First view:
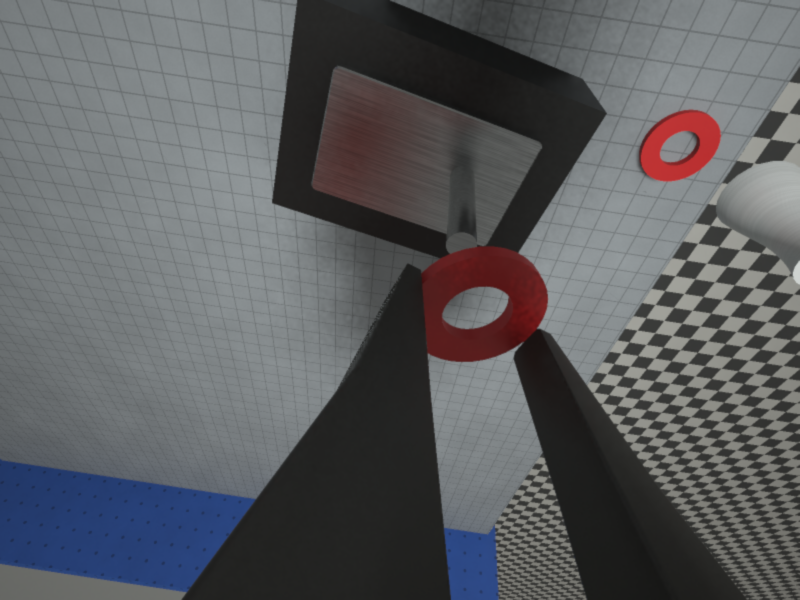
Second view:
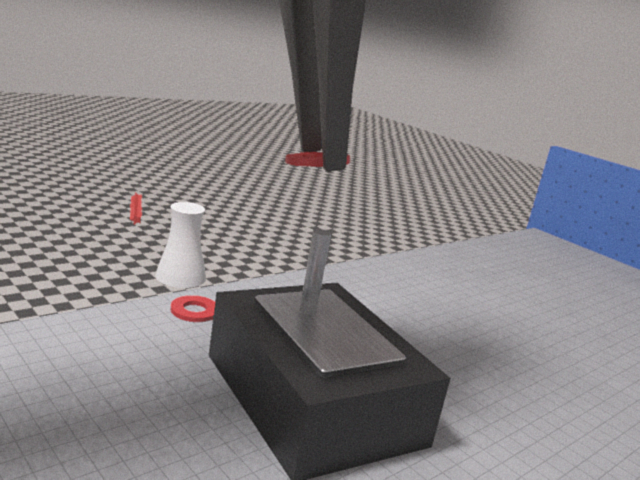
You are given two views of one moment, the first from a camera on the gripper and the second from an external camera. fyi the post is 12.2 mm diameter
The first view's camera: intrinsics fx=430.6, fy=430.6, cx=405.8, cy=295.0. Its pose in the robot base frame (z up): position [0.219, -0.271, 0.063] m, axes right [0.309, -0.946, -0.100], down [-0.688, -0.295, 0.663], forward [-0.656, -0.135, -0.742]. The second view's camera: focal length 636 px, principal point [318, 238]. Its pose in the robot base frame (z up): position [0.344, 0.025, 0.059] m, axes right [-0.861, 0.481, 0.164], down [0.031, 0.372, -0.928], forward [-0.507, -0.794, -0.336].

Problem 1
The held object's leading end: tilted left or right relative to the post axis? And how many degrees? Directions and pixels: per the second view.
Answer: 10° right

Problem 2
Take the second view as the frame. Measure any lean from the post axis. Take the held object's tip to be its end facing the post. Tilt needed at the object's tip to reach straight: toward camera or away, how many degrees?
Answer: Away, 6°

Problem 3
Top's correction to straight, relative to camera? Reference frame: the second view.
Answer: 6° toward the camera.

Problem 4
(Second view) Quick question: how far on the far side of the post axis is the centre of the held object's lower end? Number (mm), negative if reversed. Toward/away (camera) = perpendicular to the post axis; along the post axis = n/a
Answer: -8.0

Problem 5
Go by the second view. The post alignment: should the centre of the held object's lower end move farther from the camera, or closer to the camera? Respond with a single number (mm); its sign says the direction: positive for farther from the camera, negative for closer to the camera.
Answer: 8.0
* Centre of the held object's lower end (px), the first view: [473, 303]
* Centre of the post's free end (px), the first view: [461, 245]
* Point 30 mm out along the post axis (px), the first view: [461, 296]
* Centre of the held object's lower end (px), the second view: [318, 162]
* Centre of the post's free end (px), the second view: [322, 232]
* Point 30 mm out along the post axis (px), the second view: [329, 188]
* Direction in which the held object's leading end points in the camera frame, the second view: [0.00, 0.97, 0.23]
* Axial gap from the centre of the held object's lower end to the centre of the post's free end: 47.4 mm
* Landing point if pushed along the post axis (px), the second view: [306, 233]
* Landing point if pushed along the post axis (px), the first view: [471, 217]

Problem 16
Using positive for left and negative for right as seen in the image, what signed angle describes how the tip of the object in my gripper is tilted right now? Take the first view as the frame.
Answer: 11°

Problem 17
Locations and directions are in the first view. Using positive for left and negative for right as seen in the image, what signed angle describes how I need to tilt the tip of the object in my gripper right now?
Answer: -11°
